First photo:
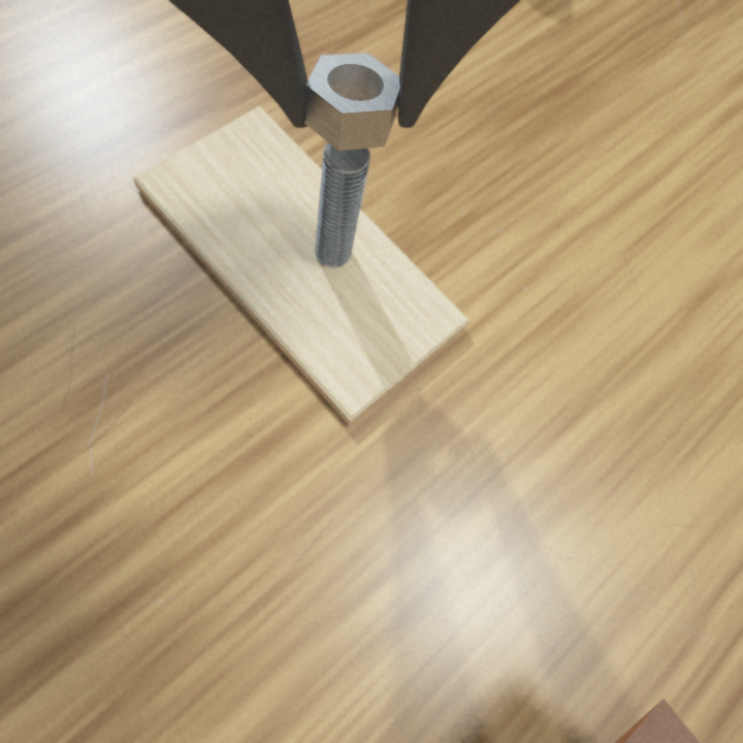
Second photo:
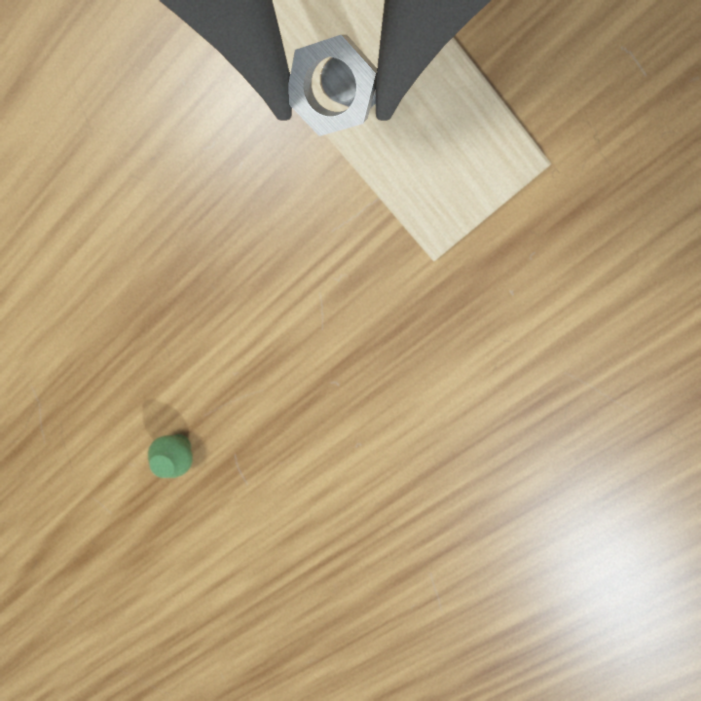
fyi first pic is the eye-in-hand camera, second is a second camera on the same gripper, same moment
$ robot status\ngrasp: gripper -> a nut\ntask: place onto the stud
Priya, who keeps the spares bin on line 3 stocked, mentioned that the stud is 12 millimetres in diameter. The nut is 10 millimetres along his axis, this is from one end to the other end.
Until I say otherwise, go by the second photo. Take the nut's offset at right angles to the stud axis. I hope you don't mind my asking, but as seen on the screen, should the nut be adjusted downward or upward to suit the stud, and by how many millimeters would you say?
Upward, 2.0 mm
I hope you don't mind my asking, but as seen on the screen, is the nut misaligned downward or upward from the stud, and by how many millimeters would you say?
Downward, 2.0 mm
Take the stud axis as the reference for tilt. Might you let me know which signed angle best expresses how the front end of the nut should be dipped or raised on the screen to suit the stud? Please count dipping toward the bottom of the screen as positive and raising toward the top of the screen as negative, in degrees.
+9°
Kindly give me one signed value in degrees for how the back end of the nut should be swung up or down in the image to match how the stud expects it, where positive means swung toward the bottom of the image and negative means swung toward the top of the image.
-9°
